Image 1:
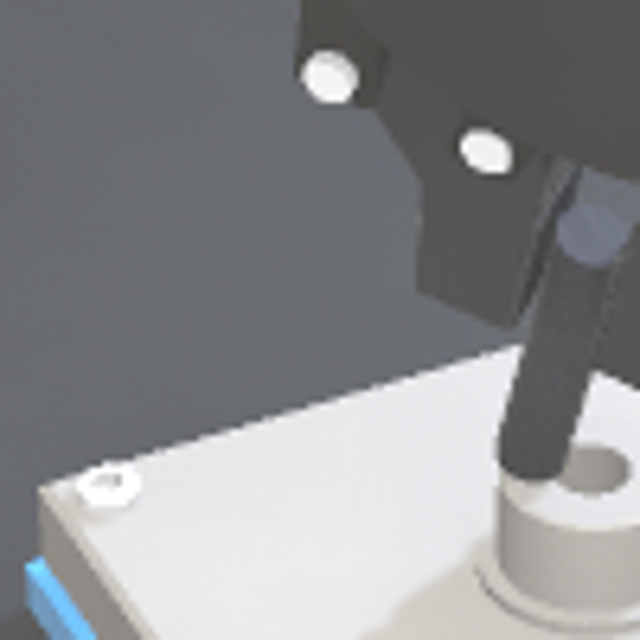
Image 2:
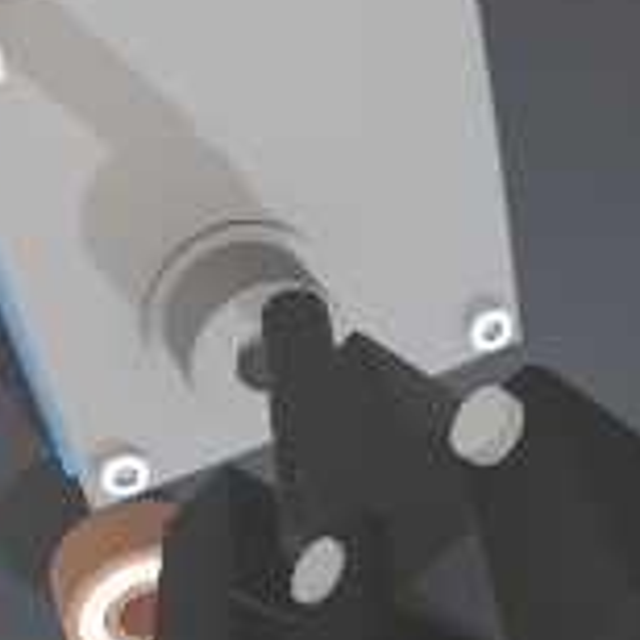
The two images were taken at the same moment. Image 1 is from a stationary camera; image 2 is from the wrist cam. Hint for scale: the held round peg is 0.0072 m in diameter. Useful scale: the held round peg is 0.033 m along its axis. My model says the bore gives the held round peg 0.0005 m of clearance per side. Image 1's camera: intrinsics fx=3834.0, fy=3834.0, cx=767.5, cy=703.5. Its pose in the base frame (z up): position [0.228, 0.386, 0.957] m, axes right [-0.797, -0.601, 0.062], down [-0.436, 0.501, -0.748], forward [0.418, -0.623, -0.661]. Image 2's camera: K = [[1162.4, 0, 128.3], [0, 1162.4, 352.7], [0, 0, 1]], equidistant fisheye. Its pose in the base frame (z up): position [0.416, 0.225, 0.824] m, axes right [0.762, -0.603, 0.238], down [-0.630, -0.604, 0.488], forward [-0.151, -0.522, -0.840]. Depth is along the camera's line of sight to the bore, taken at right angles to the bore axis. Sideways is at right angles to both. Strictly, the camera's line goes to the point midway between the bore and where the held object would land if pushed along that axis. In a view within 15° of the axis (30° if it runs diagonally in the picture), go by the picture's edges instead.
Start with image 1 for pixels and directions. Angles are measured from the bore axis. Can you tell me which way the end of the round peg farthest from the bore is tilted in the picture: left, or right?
Right

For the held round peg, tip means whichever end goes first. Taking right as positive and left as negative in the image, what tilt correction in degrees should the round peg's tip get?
9°

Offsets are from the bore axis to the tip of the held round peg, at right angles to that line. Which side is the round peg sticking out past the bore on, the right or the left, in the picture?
left

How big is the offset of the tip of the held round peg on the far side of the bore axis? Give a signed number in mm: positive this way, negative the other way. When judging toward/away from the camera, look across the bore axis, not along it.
0.4

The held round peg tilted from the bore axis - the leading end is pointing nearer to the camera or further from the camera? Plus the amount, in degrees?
further, 14°

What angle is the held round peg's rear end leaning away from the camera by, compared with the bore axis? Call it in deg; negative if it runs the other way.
-14
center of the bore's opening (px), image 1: (590, 469)
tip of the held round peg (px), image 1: (530, 453)
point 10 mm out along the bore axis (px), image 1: (593, 387)
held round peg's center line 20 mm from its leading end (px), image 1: (568, 325)
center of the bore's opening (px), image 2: (271, 359)
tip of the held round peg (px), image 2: (295, 317)
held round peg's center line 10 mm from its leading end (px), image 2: (303, 375)
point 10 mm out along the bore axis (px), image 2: (305, 408)
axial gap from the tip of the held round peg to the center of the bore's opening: 1.4 mm
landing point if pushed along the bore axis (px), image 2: (290, 310)
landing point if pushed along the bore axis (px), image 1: (530, 464)

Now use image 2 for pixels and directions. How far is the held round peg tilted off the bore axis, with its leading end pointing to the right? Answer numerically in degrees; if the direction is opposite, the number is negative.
16

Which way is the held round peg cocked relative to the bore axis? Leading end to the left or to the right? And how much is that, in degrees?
right, 16°
